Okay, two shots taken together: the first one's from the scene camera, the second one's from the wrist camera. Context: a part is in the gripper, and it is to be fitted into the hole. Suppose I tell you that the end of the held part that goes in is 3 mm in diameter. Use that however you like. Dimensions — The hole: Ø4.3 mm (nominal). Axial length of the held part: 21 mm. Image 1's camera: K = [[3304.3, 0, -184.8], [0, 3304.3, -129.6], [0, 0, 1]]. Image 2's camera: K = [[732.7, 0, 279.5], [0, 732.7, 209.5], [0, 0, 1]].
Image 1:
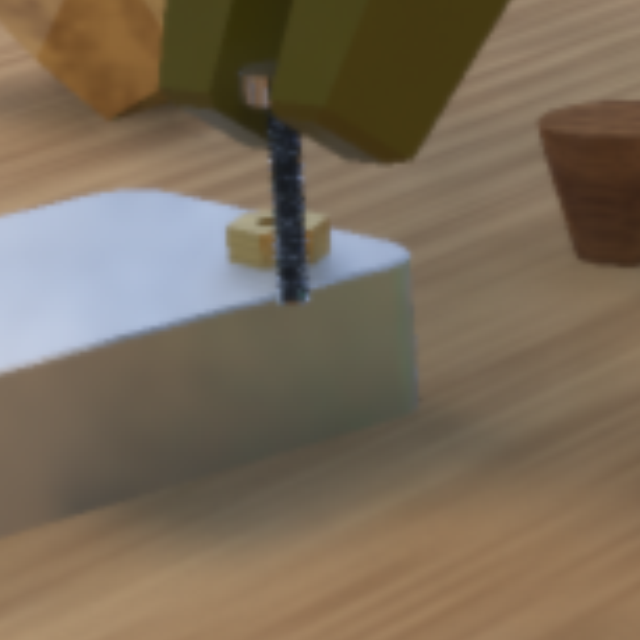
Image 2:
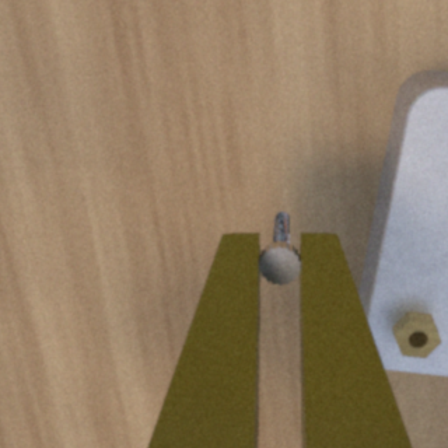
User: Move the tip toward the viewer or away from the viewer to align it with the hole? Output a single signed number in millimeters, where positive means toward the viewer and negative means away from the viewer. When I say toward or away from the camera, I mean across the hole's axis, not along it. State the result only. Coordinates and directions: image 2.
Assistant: -34
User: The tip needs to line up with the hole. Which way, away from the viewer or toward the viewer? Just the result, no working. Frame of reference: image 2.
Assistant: away
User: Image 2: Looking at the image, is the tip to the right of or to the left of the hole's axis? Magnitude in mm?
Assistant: left, 23 mm
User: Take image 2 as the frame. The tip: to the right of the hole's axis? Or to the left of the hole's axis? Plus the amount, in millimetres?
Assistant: left, 23 mm
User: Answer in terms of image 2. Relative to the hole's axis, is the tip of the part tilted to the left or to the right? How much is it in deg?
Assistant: right, 1°
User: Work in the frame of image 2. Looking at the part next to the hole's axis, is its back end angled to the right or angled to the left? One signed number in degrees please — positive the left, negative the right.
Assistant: 1
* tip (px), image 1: (293, 301)
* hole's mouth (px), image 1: (277, 221)
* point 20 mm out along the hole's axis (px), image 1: (262, 24)
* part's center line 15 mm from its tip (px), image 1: (284, 134)
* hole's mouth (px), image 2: (418, 339)
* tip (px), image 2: (282, 218)
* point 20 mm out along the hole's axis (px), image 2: (436, 397)
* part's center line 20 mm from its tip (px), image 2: (279, 264)
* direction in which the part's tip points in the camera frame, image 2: [0.02, -0.38, 0.92]
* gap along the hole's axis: 3 mm
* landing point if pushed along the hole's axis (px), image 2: (282, 212)
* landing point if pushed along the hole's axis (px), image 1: (296, 332)
